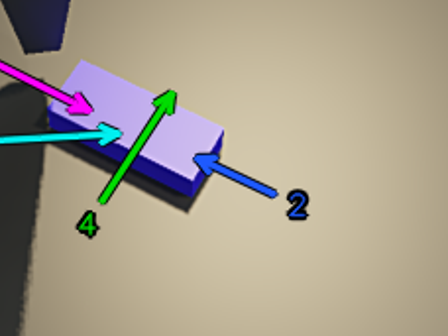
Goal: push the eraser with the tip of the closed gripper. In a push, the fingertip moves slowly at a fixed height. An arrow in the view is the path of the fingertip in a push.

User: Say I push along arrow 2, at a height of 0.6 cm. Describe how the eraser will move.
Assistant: It slides along with almost no turn.
